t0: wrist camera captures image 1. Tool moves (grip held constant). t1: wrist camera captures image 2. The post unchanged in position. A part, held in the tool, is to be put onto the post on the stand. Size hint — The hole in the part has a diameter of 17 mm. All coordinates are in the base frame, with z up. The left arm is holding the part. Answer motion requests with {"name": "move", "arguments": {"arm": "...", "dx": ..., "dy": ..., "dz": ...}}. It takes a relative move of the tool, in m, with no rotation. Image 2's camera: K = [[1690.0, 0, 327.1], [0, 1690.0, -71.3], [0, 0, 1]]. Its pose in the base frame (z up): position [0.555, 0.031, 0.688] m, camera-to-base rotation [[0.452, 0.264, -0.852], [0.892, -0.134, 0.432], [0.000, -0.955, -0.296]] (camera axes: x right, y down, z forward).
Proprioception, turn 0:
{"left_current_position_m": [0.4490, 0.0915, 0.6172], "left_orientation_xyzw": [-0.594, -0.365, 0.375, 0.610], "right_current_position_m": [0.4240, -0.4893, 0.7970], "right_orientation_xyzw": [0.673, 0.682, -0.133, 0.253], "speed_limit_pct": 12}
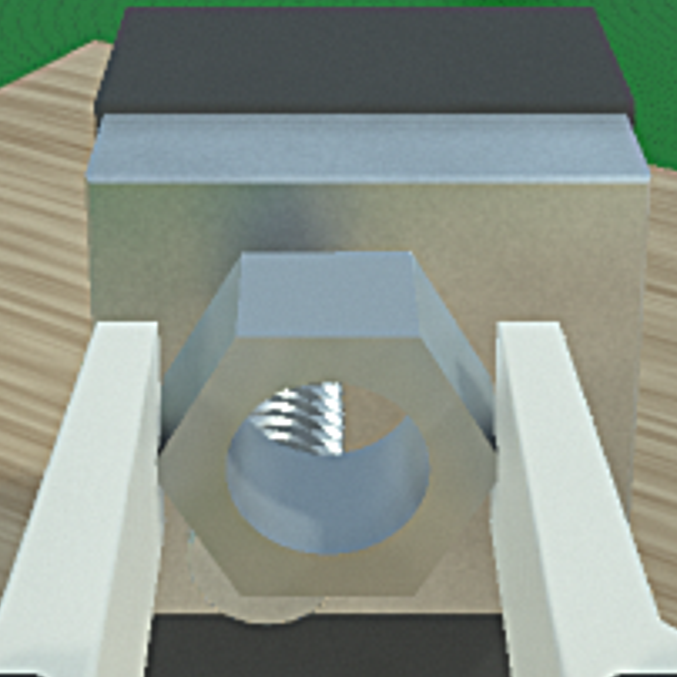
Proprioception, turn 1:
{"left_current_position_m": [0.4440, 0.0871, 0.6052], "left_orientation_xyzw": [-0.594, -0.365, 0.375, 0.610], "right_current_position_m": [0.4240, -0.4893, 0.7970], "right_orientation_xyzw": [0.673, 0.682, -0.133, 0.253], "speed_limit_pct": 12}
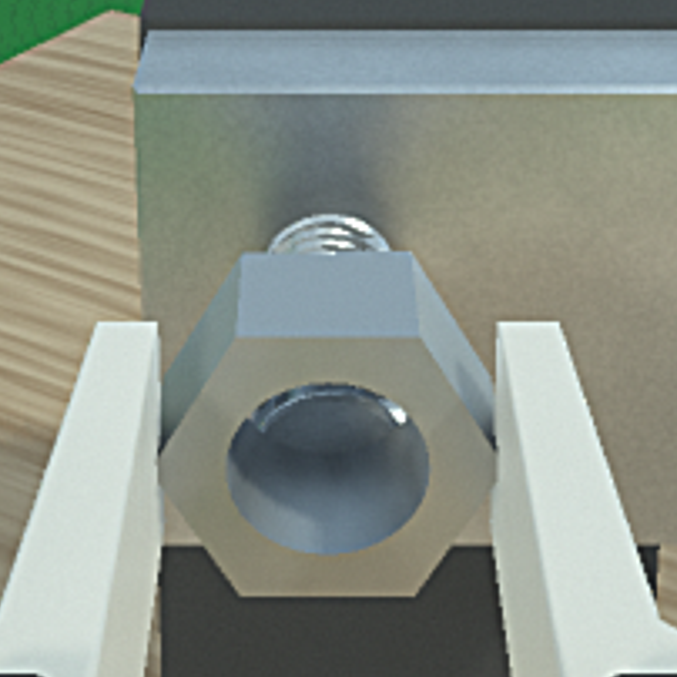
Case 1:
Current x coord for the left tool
0.4440 m
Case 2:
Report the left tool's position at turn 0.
[0.4490, 0.0915, 0.6172]
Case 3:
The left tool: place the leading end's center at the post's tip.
{"name": "move", "arguments": {"arm": "left", "dx": -0.0005, "dy": 0.0005, "dz": -0.0103}}
